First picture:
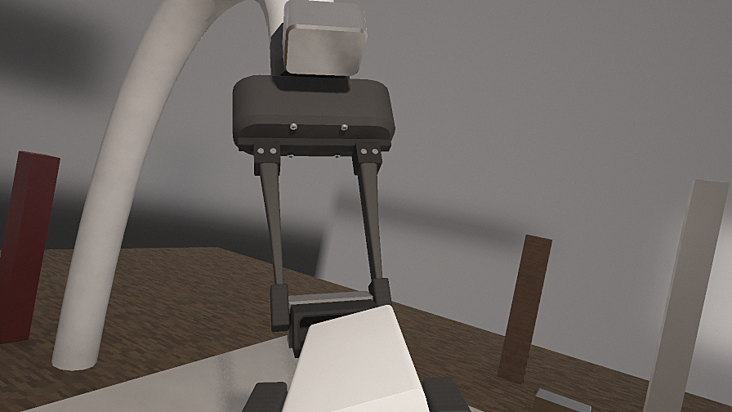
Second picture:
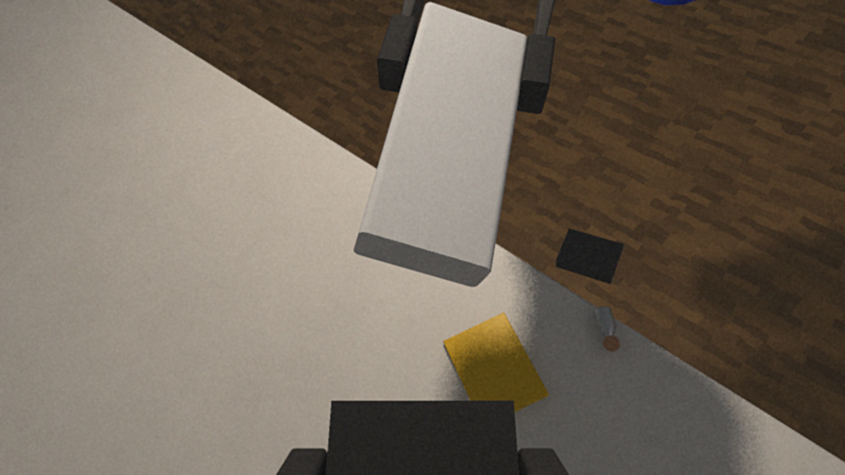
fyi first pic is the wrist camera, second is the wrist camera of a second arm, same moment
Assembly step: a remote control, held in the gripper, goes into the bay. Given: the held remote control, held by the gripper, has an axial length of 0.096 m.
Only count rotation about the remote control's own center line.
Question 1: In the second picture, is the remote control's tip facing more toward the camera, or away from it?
Toward

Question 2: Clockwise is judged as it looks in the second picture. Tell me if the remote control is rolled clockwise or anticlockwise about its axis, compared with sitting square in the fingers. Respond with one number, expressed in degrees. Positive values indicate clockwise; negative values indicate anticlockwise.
14

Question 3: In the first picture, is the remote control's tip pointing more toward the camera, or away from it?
Away
